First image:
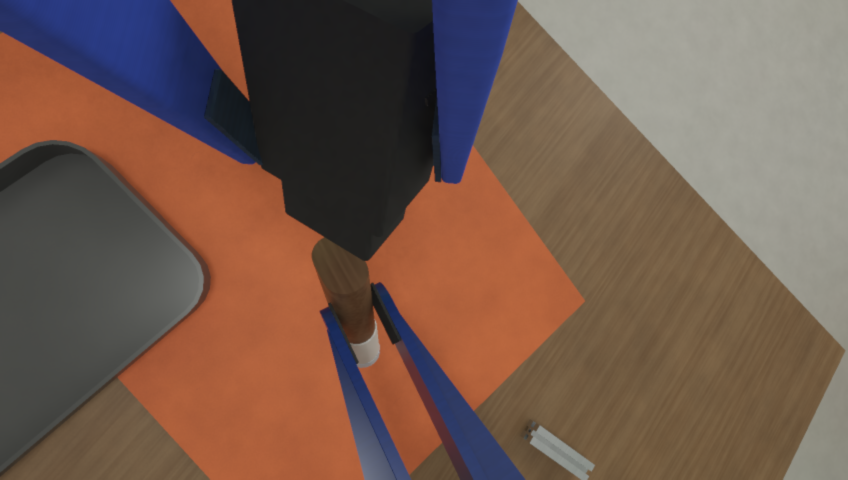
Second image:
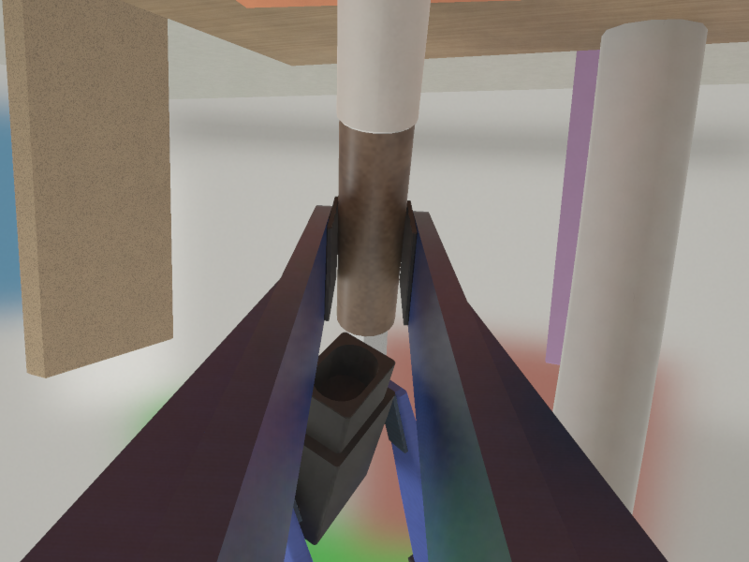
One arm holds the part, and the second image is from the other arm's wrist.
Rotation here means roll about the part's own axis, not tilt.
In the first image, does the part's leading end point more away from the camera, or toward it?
away
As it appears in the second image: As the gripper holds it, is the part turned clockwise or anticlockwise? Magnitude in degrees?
anticlockwise, 23°
